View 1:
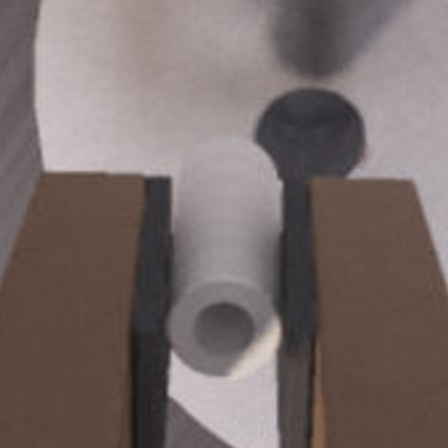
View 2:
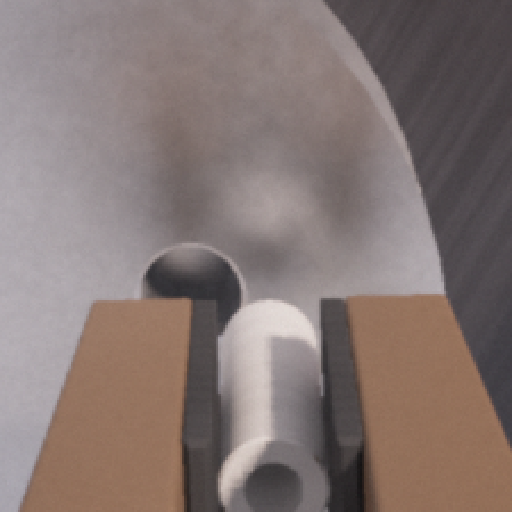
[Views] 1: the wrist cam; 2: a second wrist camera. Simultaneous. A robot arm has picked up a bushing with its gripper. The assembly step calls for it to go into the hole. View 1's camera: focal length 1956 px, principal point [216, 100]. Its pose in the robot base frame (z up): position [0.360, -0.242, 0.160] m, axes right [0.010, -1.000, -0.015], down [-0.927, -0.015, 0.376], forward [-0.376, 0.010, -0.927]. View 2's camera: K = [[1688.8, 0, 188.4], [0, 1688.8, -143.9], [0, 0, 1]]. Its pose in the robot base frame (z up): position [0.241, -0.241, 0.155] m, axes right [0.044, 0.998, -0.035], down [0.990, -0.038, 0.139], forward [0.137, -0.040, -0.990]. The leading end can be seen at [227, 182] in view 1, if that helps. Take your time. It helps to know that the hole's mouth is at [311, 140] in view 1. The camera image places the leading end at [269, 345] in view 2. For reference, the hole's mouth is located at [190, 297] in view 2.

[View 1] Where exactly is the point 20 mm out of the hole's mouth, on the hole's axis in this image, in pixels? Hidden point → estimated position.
[320, 253]
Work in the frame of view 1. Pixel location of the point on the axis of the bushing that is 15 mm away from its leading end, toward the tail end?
[225, 273]
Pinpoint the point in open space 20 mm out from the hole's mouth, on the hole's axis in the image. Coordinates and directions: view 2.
[181, 404]
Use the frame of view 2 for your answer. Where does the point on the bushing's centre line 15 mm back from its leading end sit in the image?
[272, 434]
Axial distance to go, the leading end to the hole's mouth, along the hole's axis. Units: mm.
9.1 mm
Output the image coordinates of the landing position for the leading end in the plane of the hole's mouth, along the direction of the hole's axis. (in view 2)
[268, 300]
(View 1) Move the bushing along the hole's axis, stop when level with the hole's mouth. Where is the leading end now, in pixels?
[228, 134]
